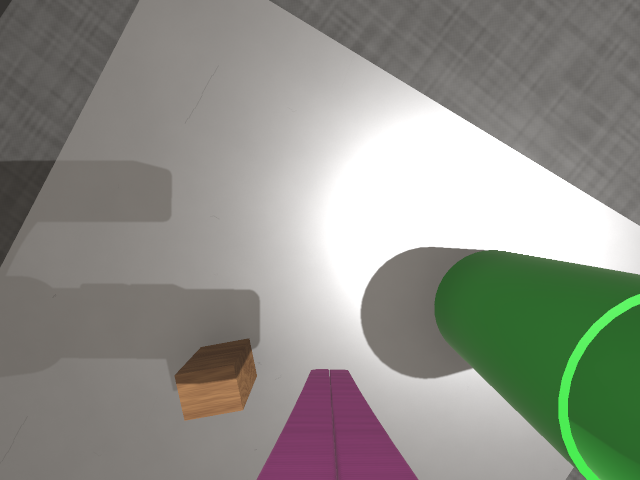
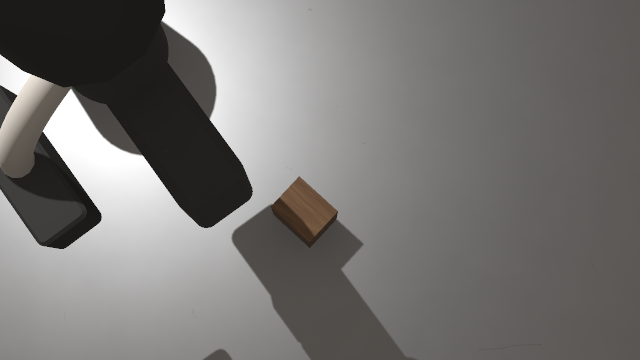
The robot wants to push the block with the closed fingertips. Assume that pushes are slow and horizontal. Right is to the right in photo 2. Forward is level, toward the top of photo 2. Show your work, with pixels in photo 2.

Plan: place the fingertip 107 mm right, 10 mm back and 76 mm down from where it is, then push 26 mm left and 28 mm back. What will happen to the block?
Center of mass: (304, 213)
Path: (363, 186) to (323, 229)
Looking along the push, its line passes 16 mm left of the center of mass.
Pushing on the left turns it clockwise.
Answer: It slides, and turns clockwise by about 30° (seen from above).
